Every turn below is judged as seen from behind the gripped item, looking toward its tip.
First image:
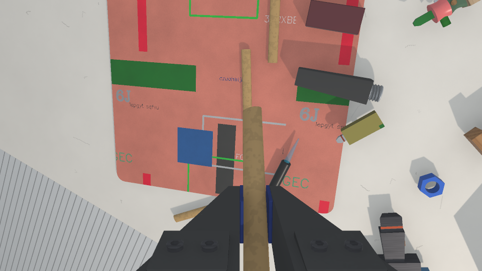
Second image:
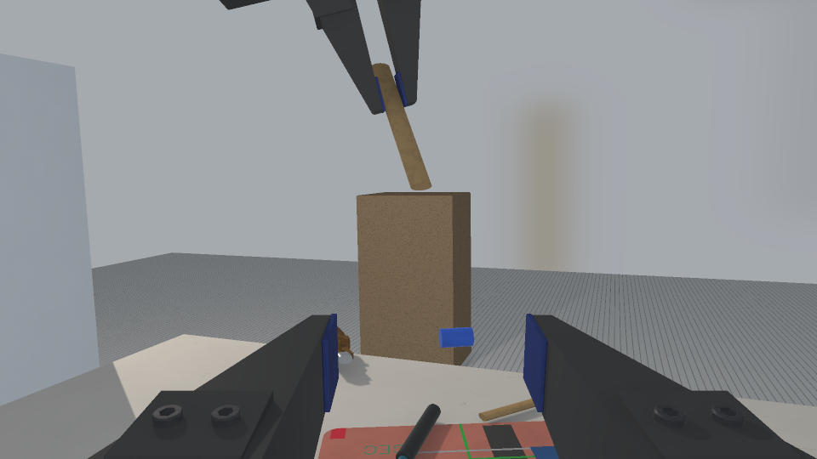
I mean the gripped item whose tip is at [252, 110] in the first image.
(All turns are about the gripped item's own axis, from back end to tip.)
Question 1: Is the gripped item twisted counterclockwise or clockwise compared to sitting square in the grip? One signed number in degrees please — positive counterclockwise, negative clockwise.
21.0
